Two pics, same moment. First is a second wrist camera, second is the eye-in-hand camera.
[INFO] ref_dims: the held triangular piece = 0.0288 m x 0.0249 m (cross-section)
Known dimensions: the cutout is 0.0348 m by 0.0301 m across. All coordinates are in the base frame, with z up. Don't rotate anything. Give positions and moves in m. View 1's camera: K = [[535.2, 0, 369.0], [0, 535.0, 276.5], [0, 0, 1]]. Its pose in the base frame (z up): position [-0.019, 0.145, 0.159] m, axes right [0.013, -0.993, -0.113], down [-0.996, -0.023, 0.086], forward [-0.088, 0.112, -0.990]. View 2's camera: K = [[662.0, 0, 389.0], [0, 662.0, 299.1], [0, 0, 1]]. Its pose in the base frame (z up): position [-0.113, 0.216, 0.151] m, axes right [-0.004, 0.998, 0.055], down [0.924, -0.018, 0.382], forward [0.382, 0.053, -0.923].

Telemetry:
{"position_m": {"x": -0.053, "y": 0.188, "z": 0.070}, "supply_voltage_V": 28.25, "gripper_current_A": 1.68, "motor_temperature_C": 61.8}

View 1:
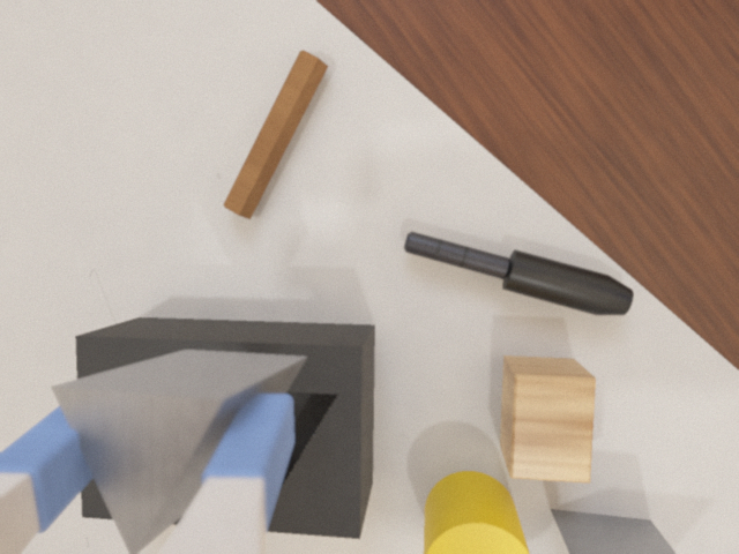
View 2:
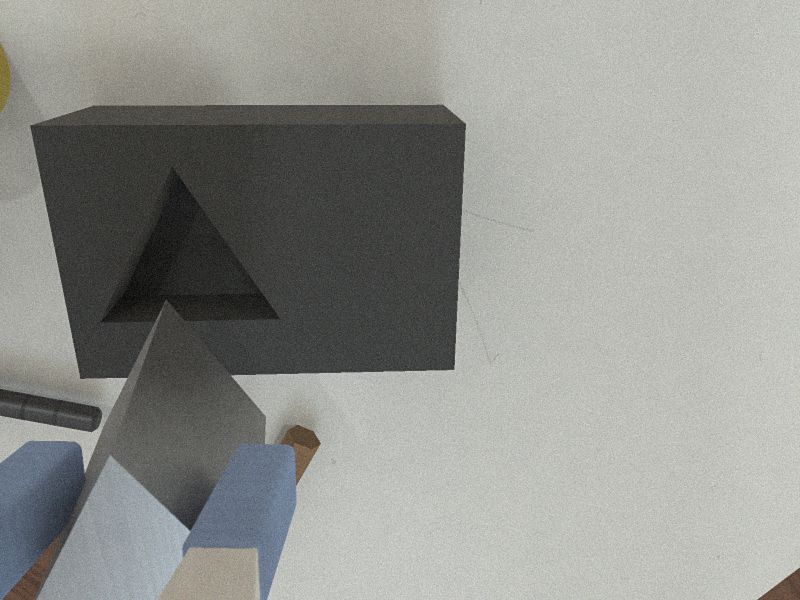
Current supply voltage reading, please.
28.25 V

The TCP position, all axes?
{"x": -0.053, "y": 0.188, "z": 0.070}

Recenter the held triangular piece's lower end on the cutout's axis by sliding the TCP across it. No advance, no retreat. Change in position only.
{"x": -0.015, "y": -0.001, "z": 0.000}
